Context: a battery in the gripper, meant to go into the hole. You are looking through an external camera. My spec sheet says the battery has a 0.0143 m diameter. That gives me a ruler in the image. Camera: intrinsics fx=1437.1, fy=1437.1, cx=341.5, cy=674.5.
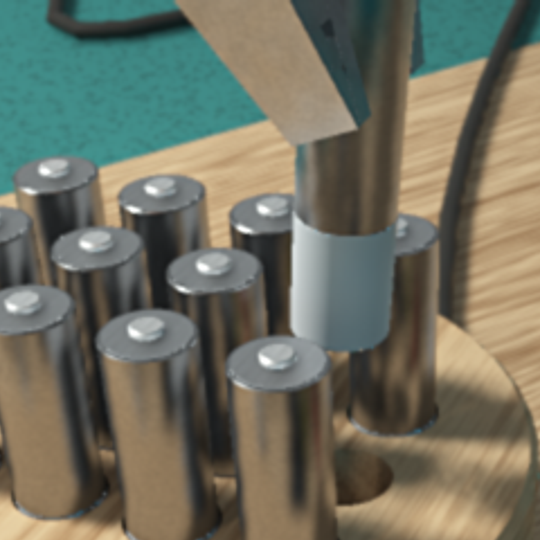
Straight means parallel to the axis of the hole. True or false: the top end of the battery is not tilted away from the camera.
True
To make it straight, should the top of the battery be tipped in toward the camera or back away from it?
It should be tipped 2 degrees back away from the camera.
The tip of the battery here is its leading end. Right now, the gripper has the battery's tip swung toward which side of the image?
Left
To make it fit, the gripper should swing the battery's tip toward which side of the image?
Right
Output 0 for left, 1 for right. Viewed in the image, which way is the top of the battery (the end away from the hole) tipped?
1
